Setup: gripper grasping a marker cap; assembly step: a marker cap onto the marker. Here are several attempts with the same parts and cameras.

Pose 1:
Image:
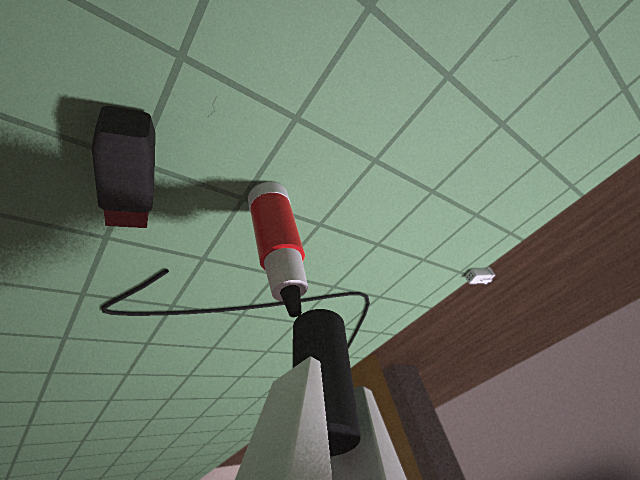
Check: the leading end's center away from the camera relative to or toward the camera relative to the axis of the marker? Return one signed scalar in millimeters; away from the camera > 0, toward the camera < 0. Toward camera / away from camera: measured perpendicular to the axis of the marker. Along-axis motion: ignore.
6.4

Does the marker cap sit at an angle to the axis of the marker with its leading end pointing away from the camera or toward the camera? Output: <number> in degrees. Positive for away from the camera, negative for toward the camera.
15

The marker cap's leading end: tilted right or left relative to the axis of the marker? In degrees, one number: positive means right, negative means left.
10

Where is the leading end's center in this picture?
[318, 326]

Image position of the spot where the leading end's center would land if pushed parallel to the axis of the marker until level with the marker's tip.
[316, 317]

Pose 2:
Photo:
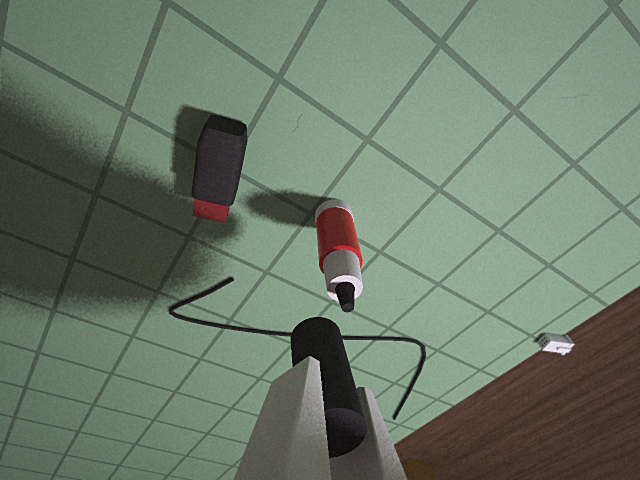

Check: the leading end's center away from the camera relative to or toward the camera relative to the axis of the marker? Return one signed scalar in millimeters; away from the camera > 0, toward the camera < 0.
10.5

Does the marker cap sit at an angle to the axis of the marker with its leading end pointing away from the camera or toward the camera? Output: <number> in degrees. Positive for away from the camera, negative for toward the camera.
12

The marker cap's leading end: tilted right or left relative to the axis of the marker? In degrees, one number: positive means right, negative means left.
-5

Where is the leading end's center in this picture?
[315, 337]

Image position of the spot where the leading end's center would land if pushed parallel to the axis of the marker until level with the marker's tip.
[315, 332]

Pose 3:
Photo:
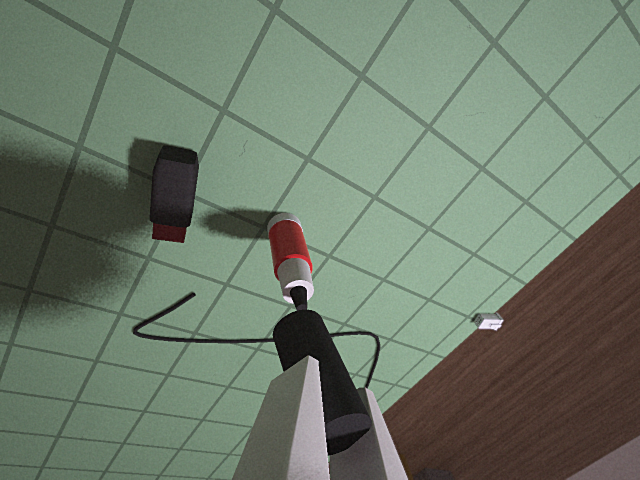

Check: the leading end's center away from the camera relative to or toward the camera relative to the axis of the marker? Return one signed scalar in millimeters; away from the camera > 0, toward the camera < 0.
-6.6

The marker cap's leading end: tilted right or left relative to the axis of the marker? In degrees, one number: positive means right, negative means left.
-8

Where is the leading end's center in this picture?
[297, 328]

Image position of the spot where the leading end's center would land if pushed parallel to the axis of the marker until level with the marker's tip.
[291, 297]

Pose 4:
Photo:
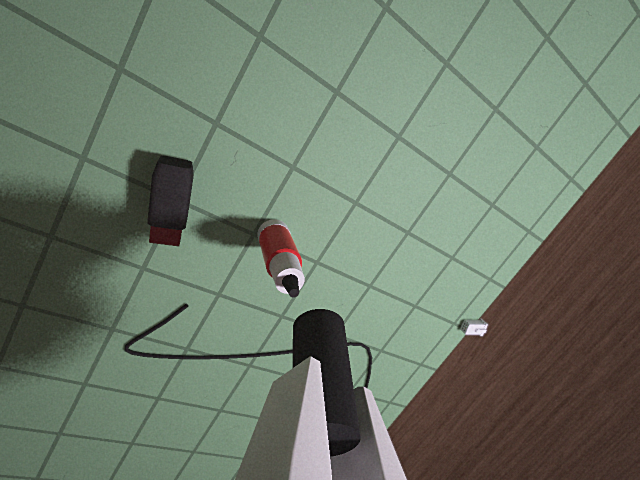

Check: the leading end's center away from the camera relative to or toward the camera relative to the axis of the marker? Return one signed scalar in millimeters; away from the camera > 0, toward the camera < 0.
-2.4

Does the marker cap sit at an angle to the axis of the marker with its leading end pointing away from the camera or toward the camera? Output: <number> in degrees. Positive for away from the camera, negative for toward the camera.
-6

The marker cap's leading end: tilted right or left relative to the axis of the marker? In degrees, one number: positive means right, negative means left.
14

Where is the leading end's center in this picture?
[318, 326]

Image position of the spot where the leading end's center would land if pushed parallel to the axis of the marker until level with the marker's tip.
[302, 284]

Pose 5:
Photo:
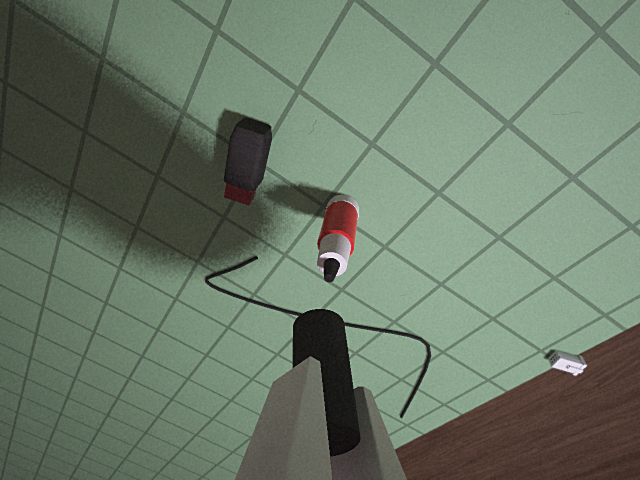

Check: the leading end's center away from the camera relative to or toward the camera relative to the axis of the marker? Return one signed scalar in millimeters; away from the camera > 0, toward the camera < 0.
-0.2

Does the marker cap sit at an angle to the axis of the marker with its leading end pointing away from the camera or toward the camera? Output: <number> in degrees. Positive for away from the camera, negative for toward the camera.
0

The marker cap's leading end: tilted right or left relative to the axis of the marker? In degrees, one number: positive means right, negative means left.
-12

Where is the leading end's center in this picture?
[318, 326]

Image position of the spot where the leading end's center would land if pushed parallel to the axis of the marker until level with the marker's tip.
[328, 277]
